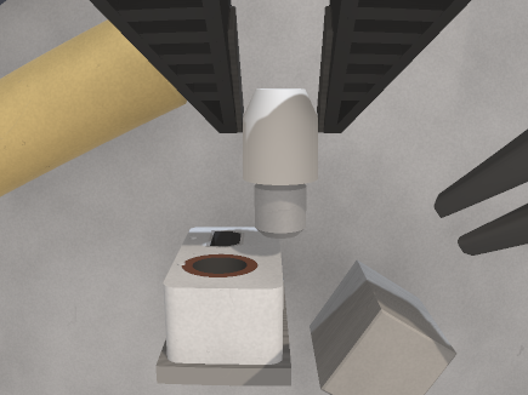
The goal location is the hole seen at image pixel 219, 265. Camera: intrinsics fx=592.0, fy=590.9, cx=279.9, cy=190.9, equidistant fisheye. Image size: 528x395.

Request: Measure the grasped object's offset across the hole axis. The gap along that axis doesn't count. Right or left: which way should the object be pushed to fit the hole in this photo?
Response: It should be pushed to the left.
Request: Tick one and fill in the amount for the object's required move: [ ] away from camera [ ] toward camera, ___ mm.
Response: Toward camera, 4 mm
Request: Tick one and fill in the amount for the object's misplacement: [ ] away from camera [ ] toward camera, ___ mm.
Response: Away from camera, 4 mm
